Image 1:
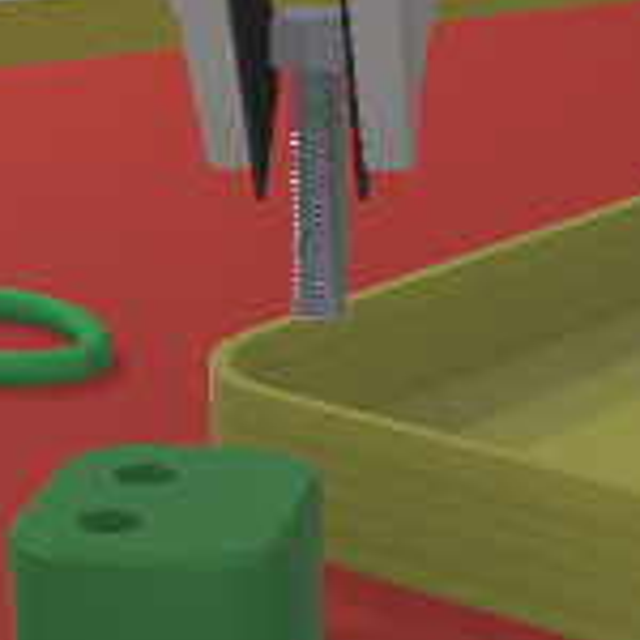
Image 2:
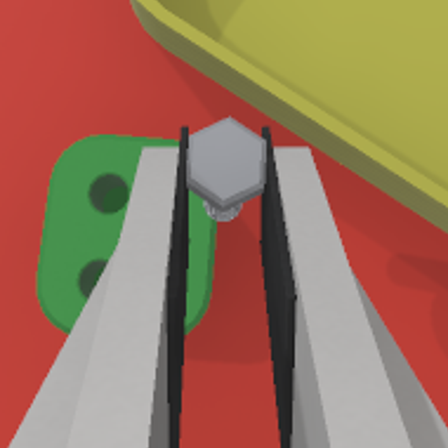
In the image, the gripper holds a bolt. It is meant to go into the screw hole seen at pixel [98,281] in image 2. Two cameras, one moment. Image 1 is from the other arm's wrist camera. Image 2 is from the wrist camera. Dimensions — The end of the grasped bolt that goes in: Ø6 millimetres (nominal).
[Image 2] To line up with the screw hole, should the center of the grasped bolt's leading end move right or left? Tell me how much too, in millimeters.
Left, 21.1 mm
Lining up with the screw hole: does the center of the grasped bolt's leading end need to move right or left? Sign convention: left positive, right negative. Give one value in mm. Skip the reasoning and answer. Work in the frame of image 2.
+21.1
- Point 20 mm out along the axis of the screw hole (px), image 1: (104, 339)
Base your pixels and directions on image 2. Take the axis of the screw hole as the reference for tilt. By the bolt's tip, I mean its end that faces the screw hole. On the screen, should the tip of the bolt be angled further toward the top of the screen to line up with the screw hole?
Yes
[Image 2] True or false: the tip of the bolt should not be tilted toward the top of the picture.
False
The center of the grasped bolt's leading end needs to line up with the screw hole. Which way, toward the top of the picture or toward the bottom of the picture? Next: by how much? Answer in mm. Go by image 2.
Down, 11.3 mm
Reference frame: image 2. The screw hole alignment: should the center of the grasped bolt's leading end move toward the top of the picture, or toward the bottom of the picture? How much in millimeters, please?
Down, 11.3 mm
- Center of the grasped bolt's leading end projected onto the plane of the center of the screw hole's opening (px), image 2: (221, 214)
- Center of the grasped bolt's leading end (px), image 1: (319, 314)
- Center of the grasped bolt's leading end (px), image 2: (223, 202)
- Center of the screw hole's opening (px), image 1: (111, 520)
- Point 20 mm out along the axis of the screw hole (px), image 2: (81, 279)
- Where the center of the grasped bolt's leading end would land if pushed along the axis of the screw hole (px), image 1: (321, 489)
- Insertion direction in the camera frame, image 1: [0.02, 0.94, 0.34]
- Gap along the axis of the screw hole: 19.8 mm
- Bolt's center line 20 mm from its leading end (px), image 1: (319, 127)
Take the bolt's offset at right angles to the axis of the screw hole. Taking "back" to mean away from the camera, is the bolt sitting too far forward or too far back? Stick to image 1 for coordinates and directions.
too far back
